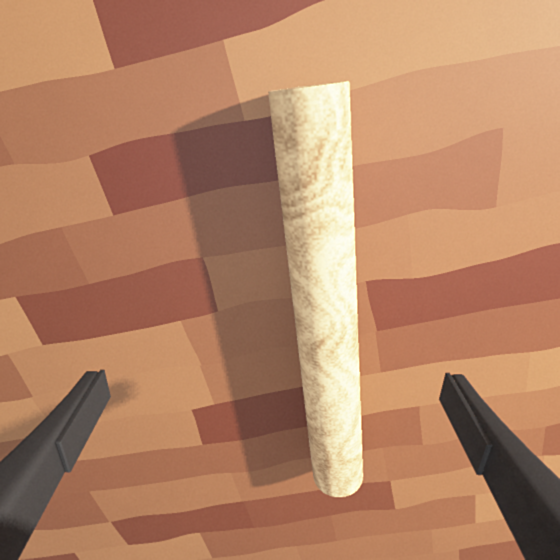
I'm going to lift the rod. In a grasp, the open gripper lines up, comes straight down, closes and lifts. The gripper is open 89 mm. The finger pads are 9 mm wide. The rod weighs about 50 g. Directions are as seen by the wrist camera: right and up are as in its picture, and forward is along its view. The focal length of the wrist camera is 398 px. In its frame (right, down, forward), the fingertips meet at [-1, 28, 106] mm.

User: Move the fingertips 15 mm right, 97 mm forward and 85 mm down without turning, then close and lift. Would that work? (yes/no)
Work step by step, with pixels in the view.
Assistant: Open fingertips: [218, 500] and [393, 501]
Their height above the table: 16 mm
Way in: clear.
Between the pads: nothing. They close 10 mm to the side of it.
Answer: no
